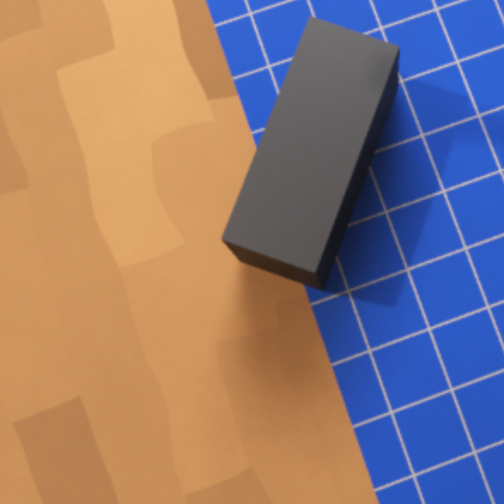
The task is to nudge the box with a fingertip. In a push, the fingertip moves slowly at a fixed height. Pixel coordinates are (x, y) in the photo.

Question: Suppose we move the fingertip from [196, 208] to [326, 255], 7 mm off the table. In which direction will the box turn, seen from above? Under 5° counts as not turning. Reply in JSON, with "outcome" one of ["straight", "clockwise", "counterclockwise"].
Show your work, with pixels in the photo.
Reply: In the photo, it goes mostly right.
The center of mass is at [316, 157]. Projected to the push's height, it's at [319, 168].
The push's line passes below the center of mass.
Pushing right, below the center of mass, turns it counterclockwise.
Answer: {"outcome": "counterclockwise"}
